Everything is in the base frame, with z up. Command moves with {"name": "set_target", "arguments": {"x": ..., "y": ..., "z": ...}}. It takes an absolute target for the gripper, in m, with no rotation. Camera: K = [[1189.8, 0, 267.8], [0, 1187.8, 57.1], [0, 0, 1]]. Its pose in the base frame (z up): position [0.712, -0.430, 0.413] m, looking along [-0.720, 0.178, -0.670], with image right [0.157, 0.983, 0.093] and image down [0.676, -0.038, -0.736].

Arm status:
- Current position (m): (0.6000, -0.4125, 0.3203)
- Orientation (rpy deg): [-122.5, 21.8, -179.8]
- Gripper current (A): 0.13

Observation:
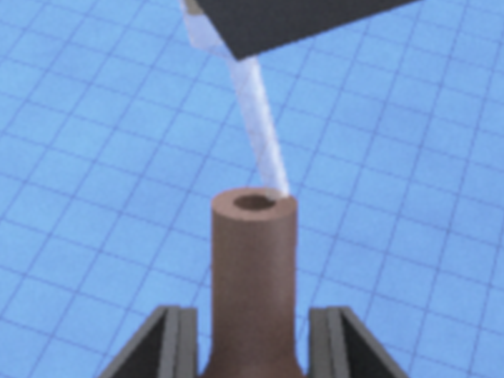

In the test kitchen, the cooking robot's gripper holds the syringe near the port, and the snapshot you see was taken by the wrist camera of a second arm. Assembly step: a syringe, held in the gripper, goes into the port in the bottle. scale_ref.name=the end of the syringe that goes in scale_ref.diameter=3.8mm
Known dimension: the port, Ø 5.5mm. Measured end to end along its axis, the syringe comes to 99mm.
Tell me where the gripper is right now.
(0.6000, -0.4125, 0.3203)
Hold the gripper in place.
{"name": "set_target", "arguments": {"x": 0.6000, "y": -0.4125, "z": 0.3203}}
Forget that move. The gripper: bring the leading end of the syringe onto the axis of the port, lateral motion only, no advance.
{"name": "set_target", "arguments": {"x": 0.6006, "y": -0.4158, "z": 0.3206}}
